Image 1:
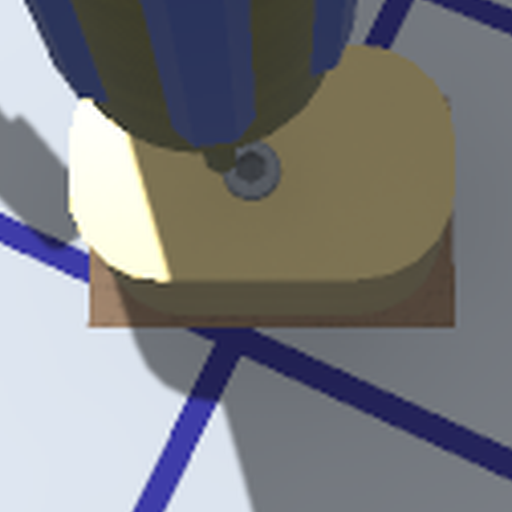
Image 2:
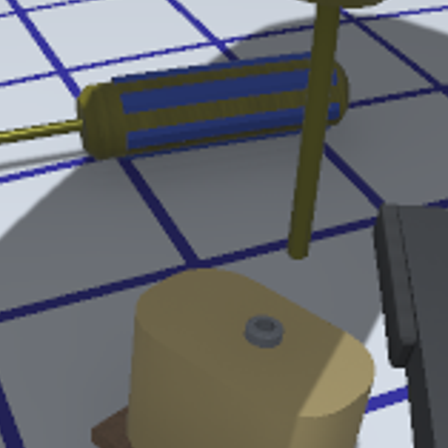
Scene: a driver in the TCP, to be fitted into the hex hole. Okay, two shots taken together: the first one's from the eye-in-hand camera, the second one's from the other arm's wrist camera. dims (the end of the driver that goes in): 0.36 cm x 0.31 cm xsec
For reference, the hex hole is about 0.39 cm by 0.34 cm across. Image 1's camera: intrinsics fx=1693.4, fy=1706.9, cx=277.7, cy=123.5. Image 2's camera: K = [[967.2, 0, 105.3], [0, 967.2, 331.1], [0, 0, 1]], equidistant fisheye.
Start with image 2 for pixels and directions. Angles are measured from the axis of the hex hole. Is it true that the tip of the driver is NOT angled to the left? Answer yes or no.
yes
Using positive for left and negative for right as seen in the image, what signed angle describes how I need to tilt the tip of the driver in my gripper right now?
2°
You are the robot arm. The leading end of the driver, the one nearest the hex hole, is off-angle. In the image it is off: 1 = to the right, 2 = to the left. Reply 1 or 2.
1
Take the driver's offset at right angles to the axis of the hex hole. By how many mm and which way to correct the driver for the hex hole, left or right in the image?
3.2 mm left
